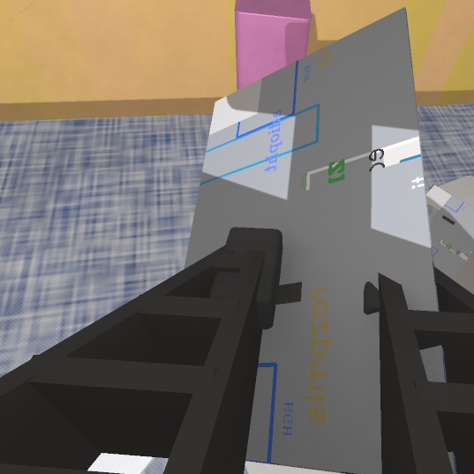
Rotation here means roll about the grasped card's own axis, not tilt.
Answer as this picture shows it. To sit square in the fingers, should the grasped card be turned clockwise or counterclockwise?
clockwise
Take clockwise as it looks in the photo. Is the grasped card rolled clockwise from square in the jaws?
no
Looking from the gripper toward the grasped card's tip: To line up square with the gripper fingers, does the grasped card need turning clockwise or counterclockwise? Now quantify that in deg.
30° clockwise
